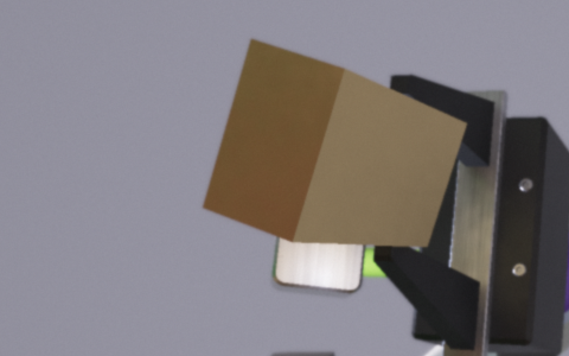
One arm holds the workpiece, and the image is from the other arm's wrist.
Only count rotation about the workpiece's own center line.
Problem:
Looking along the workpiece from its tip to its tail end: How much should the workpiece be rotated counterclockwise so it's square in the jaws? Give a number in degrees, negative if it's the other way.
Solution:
18
